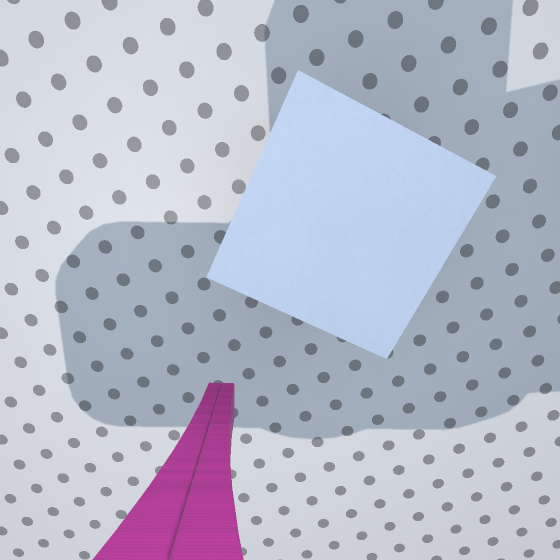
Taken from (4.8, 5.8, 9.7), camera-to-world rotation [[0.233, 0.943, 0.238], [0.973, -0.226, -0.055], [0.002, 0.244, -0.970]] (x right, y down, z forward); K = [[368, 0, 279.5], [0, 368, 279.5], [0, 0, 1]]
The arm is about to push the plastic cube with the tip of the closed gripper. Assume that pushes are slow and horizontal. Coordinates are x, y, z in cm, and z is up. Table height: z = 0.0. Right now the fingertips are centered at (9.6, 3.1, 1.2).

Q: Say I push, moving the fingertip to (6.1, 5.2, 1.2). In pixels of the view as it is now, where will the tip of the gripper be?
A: (266, 247)

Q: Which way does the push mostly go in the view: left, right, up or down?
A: up

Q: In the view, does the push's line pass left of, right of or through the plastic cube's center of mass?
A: Left of it

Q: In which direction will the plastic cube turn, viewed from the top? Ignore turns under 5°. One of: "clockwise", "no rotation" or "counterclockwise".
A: clockwise

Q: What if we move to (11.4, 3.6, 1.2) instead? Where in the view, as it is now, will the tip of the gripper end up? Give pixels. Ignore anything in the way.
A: (257, 450)

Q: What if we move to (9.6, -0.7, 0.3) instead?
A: (102, 407)
